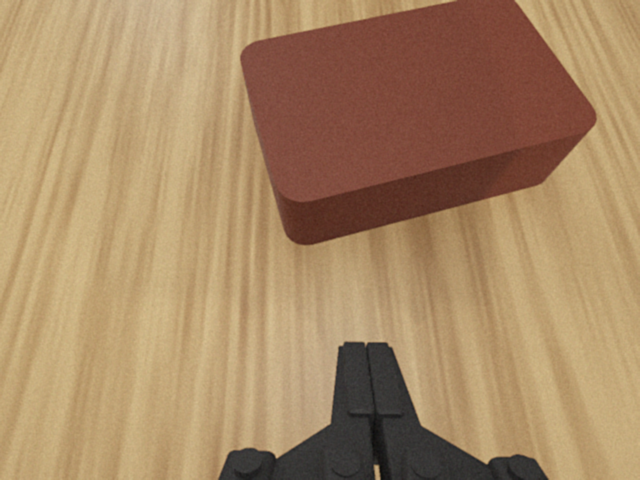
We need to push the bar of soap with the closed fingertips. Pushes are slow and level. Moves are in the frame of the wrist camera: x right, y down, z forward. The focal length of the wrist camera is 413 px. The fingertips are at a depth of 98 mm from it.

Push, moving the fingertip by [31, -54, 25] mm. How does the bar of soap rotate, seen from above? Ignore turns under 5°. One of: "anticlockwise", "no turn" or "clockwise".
anticlockwise
